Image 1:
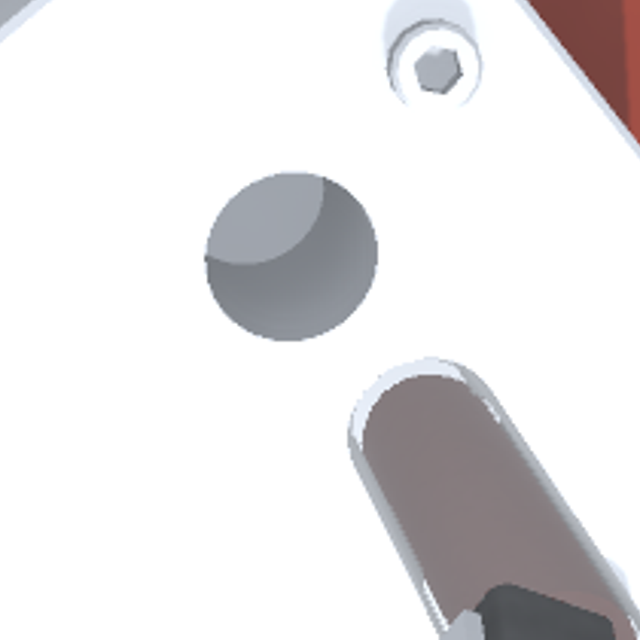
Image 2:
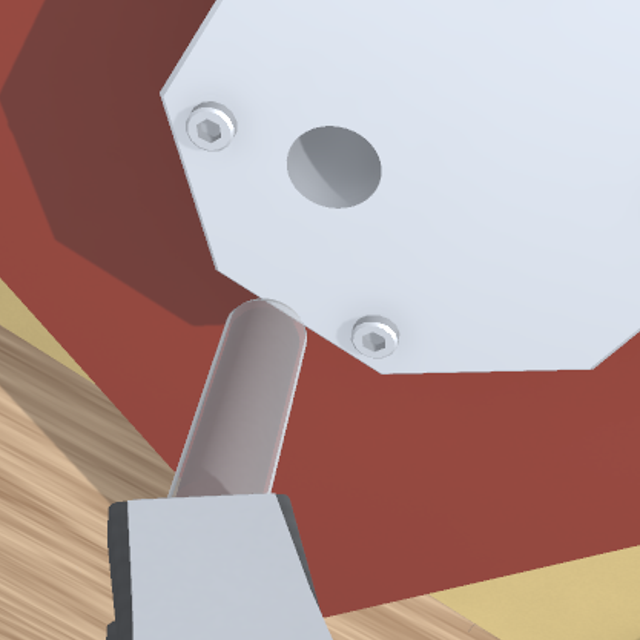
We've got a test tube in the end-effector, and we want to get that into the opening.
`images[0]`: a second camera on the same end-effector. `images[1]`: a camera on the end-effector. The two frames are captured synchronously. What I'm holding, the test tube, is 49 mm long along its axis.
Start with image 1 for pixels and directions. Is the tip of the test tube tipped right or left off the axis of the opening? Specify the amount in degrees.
Left, 1°
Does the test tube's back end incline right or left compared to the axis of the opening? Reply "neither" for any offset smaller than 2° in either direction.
neither
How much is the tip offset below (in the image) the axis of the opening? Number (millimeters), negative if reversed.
0.7
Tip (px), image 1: [420, 424]
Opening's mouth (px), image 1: [292, 257]
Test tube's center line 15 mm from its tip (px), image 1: [488, 541]
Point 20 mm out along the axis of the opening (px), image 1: [343, 336]
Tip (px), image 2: [267, 328]
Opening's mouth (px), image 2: [333, 168]
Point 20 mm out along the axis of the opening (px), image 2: [299, 255]
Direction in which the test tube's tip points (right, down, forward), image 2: [0.27, -0.58, 0.77]
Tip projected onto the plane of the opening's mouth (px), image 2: [334, 157]
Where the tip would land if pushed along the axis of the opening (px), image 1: [312, 265]
